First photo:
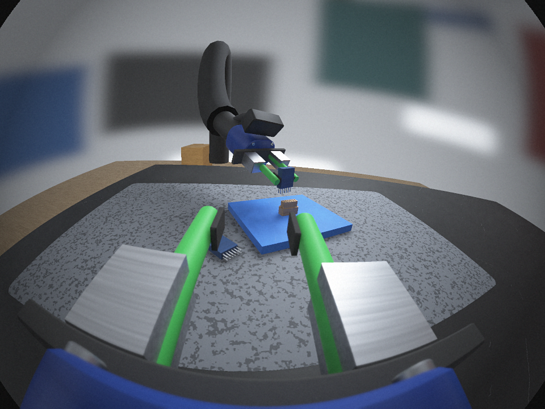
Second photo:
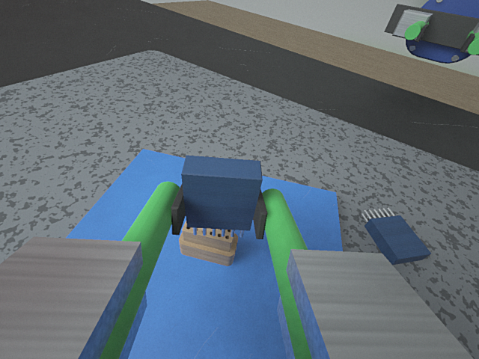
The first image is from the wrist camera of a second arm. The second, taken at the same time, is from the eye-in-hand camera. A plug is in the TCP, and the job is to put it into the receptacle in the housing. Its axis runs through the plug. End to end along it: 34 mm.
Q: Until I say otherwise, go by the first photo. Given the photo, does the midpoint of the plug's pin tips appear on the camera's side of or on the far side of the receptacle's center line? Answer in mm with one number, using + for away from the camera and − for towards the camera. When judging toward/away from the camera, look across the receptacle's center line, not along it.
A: 2

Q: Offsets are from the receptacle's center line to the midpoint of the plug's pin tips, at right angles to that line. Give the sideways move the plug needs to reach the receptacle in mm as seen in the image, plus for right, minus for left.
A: +8 mm

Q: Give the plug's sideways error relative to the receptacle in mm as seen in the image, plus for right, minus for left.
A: -8 mm

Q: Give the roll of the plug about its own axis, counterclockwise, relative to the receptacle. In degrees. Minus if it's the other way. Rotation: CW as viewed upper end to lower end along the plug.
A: 13
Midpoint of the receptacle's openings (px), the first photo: [289, 200]
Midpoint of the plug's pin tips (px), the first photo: [284, 192]
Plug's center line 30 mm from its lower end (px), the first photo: [286, 170]
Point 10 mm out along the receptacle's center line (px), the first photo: [290, 193]
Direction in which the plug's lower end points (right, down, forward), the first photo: [-0.08, 0.92, 0.37]
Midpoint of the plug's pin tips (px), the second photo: [218, 230]
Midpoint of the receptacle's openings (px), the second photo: [209, 228]
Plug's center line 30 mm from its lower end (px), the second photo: [222, 175]
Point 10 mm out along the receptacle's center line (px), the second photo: [209, 215]
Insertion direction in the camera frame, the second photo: [-0.10, 0.70, 0.71]
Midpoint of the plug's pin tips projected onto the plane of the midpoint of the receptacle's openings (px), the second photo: [217, 244]
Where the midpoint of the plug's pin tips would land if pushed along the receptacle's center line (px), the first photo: [283, 199]
